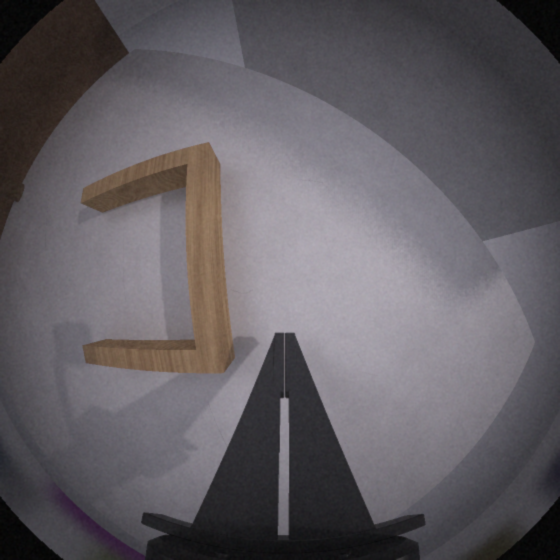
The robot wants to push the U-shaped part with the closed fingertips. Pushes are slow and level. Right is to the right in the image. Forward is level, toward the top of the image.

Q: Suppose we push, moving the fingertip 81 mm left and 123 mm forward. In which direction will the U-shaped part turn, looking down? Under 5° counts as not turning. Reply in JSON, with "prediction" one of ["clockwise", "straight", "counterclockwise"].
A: {"prediction": "counterclockwise"}

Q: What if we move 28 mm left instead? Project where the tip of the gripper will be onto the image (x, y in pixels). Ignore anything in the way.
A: (240, 335)

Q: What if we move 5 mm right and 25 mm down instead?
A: (291, 329)

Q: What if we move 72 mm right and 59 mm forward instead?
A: (389, 246)

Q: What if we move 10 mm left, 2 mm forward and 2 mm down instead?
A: (268, 333)

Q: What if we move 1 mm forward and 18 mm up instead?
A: (284, 342)
